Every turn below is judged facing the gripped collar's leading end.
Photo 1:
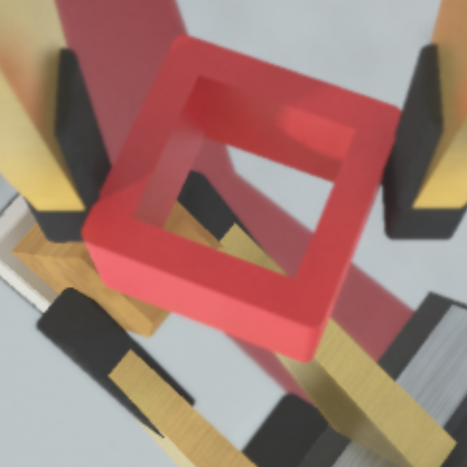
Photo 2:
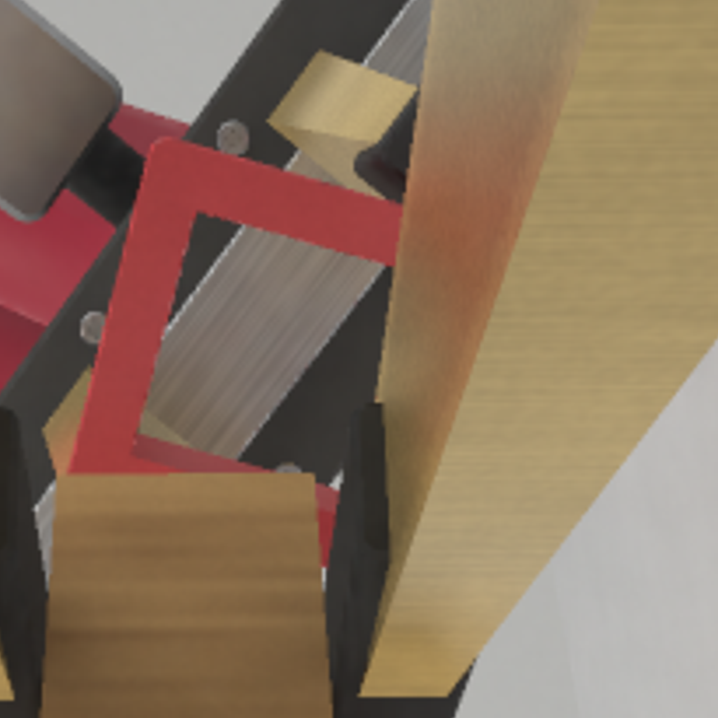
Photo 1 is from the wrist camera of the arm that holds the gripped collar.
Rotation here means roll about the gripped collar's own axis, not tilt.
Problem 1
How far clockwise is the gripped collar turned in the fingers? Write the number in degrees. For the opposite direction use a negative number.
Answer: -22
